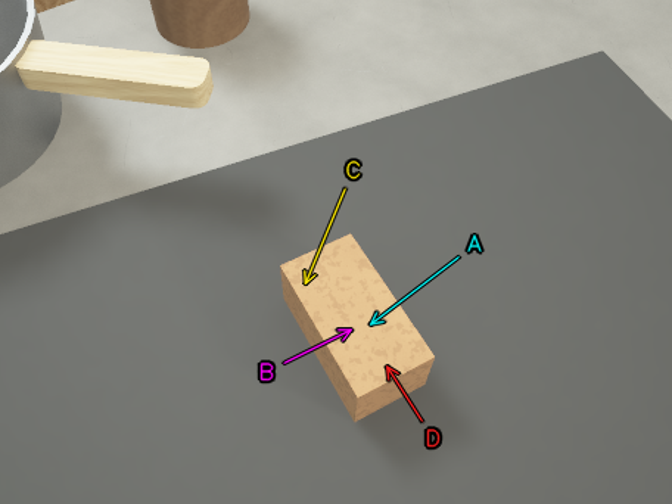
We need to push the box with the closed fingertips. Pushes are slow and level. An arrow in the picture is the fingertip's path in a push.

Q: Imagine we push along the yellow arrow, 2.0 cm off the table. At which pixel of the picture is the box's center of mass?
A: (352, 325)

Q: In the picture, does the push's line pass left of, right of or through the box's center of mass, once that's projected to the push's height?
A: Left of it

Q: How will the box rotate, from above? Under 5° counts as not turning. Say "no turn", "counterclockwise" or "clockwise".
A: counterclockwise
